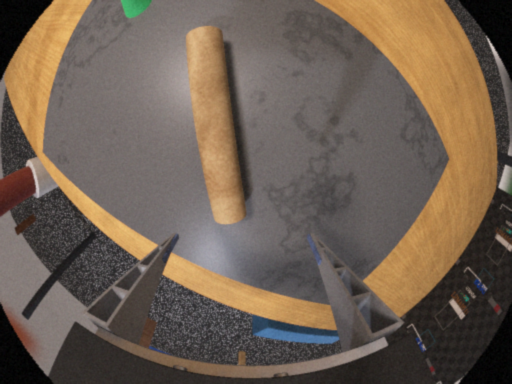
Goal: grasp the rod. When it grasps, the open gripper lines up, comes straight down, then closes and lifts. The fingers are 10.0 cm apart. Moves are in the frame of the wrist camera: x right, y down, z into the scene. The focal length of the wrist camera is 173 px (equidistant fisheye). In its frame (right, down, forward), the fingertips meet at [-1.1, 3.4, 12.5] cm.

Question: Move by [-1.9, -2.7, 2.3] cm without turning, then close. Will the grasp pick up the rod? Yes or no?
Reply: No

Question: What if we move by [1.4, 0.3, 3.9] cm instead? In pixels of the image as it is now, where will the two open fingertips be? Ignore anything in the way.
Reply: [208, 230] and [309, 229]

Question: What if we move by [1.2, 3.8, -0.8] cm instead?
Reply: [193, 284] and [320, 282]

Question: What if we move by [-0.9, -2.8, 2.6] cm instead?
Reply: [181, 198] and [290, 198]

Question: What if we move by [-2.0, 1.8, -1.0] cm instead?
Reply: [154, 257] and [283, 263]
